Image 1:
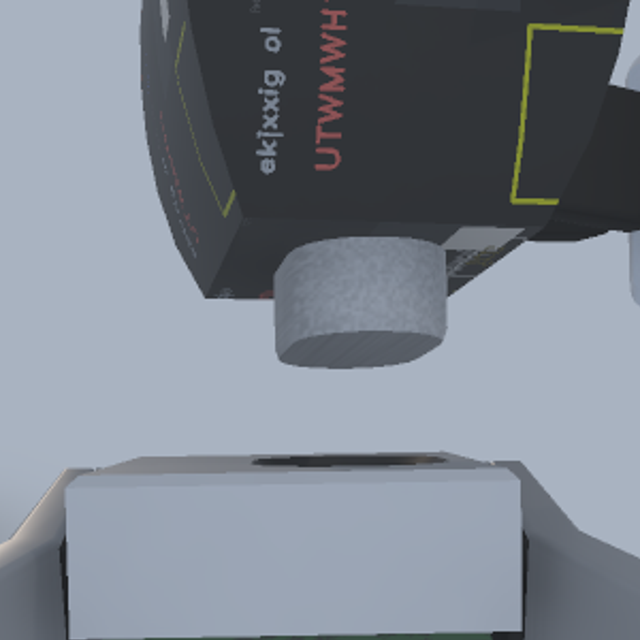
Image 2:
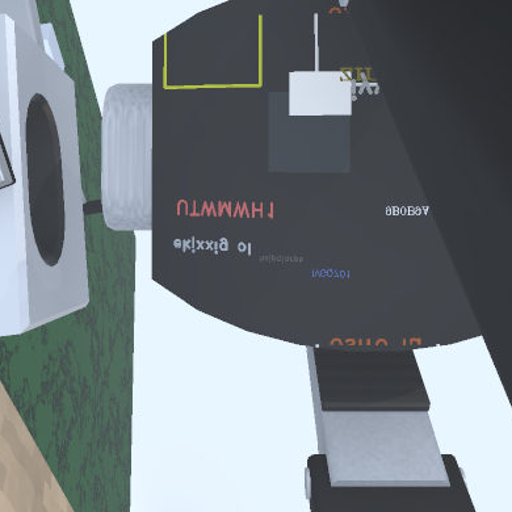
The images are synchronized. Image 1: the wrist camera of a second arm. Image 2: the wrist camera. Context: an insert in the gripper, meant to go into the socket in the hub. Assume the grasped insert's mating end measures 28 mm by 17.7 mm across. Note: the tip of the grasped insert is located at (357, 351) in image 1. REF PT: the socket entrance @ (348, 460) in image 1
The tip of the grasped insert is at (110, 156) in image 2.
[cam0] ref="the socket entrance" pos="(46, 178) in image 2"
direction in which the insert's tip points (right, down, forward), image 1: [0.02, 1.00, -0.04]

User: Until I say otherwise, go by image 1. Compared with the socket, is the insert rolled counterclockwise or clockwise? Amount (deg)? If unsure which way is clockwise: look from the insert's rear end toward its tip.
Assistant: counterclockwise, 10 degrees

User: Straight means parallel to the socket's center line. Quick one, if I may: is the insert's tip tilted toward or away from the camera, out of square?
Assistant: Toward

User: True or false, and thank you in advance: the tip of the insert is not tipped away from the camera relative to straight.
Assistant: True
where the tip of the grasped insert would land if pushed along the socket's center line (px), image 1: (359, 461)
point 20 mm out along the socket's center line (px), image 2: (151, 166)
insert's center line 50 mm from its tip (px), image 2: (373, 156)

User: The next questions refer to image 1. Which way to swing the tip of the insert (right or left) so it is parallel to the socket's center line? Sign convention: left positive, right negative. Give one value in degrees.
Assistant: 0
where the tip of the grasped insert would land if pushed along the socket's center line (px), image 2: (44, 164)
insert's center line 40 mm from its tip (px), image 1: (351, 11)

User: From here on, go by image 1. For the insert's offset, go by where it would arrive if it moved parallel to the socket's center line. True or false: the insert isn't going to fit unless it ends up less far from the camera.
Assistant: False

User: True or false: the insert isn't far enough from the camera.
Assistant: True

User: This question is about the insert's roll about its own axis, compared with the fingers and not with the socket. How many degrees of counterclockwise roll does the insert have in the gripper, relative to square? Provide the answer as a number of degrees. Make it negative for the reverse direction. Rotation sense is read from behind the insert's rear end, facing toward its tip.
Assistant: -27

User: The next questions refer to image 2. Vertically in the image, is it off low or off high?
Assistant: High

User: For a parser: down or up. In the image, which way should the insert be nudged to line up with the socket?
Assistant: down
